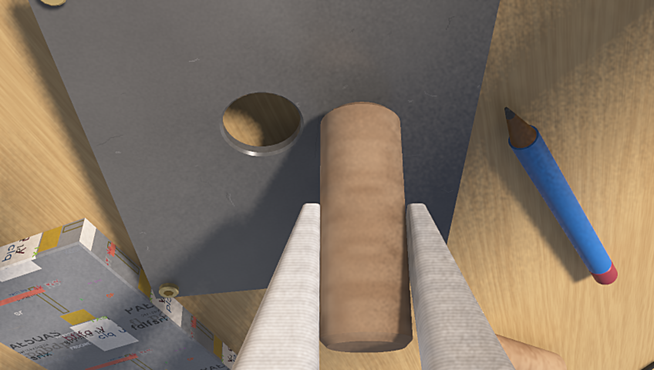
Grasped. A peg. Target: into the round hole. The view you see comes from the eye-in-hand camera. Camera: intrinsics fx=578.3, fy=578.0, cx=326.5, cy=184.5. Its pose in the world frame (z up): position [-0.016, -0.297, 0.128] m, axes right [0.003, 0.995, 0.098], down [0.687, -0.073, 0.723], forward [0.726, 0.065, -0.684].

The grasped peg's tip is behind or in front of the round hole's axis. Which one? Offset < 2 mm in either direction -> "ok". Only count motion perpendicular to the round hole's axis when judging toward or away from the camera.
ok
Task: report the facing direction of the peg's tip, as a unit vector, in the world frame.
[-0.33, 0.09, -0.94]
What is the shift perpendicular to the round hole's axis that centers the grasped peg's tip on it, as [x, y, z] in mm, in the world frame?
[3.2, -24.0, 0.0]
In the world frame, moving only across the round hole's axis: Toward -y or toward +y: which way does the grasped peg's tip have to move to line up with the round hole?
-y
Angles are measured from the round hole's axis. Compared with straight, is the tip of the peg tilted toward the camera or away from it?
The tip is tilted 19.1° toward the camera.
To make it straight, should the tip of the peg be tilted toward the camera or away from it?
The tip should be tilted 19.1° away from the camera.
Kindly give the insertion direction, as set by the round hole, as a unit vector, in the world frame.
[0.00, 0.00, -1.00]
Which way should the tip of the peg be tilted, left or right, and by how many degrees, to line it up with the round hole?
Left, 6.7 degrees
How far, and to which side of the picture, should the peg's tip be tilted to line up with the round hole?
6.7° to the left
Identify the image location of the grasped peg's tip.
x=360, y=119
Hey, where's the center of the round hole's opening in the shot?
x=262, y=125
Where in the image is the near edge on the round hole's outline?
x=255, y=94
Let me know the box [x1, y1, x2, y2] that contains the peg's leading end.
[326, 102, 393, 135]
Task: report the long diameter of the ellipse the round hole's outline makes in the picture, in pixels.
79
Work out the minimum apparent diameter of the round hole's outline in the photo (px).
60
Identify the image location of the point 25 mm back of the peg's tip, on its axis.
x=362, y=215
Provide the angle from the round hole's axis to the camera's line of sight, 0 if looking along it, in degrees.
40.5
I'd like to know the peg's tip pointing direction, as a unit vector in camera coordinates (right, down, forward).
[0.00, -0.91, 0.41]
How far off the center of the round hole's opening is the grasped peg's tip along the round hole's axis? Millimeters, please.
4.0 mm
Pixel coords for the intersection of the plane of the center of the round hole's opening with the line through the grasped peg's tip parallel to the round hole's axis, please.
x=357, y=109
